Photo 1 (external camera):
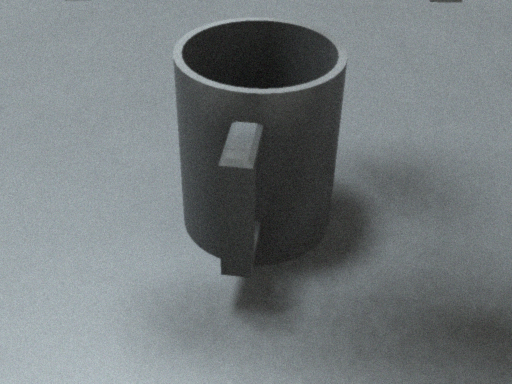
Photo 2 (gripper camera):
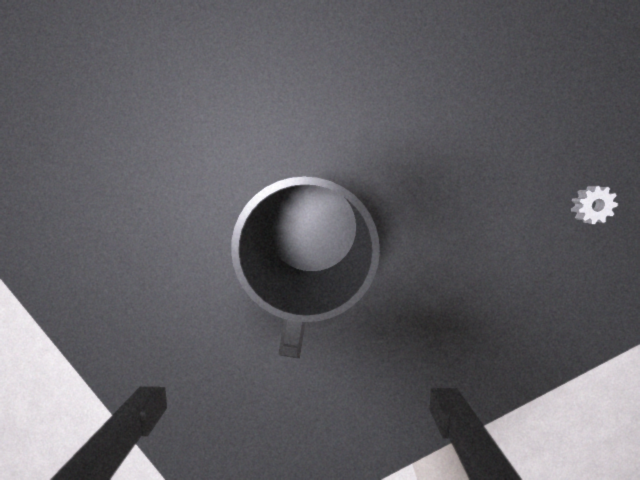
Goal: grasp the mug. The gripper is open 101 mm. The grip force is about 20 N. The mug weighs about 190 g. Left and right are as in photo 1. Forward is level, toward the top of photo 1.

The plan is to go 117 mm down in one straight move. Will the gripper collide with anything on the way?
No.
